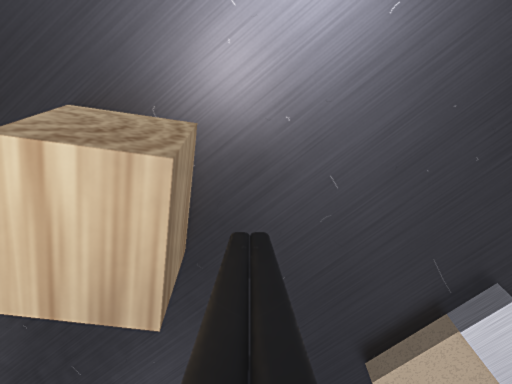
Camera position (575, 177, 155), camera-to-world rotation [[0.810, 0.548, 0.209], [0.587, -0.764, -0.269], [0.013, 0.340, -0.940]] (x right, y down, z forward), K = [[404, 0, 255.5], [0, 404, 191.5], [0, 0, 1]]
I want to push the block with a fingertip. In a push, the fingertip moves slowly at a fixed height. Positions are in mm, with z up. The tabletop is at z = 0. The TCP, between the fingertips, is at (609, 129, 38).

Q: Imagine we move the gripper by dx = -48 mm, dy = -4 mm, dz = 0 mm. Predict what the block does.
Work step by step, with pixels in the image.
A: The push goes from (249, 240) to (111, 167).
In the image, it goes mostly left.
The center of mass is at (109, 206). Projected to the push's height, it's at (96, 221).
The push's line passes above the center of mass.
Pushing left, above the center of mass, turns it counterclockwise.
Answer: It slides, and turns counterclockwise by about 35° (seen from above).
